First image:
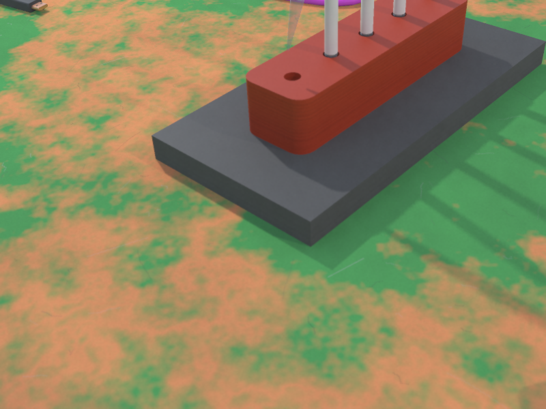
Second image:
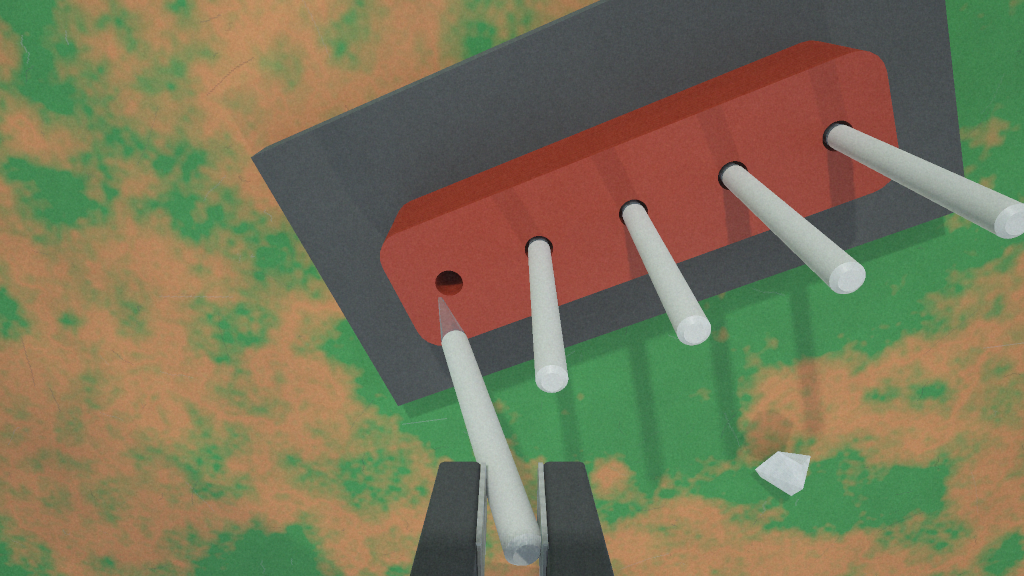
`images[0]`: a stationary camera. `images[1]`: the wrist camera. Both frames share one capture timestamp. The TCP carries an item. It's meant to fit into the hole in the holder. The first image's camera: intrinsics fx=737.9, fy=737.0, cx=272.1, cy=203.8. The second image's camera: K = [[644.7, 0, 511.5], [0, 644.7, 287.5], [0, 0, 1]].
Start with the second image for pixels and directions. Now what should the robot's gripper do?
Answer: Tilt the item's back end 13 deg left and 4 deg away from the camera, pivoting on its tip. Move the item 1.4 mm right and 1.1 mm away from the camera. Then slide it straight in.
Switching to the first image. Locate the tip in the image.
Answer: (287, 49)
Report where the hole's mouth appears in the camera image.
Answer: (292, 76)
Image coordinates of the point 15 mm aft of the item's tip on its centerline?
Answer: (294, 15)
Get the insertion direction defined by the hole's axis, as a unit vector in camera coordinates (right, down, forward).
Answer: [0.05, 0.78, 0.63]
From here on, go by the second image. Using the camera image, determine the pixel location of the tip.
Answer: (440, 298)
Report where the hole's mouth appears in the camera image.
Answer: (449, 283)
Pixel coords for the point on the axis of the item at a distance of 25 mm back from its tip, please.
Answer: (456, 346)
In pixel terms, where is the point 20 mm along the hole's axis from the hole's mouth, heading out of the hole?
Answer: (441, 318)
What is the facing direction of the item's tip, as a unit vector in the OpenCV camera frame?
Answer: [-0.24, -0.41, 0.88]
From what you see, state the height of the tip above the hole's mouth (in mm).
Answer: 12.4
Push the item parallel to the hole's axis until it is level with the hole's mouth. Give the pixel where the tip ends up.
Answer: (444, 278)
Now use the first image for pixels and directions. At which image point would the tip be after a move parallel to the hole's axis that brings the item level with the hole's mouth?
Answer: (288, 75)
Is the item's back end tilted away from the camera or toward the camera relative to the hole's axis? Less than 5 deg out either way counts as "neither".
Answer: away
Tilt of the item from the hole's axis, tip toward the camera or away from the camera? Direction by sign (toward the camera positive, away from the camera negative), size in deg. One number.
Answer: 7
